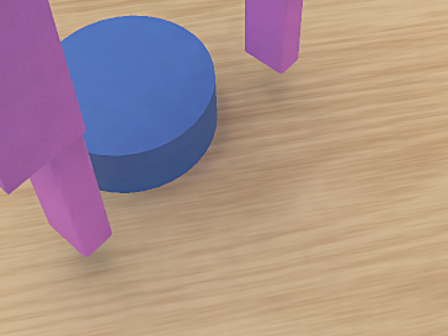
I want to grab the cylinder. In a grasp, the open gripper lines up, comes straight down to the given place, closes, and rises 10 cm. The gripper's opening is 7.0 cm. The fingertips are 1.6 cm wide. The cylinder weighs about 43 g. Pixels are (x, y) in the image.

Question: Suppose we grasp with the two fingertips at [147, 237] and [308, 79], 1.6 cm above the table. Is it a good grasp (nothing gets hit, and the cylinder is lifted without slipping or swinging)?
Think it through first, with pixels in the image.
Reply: Way in: clear.
Between the pads: nothing. They close 0.6 cm to the side of it.
Answer: No.
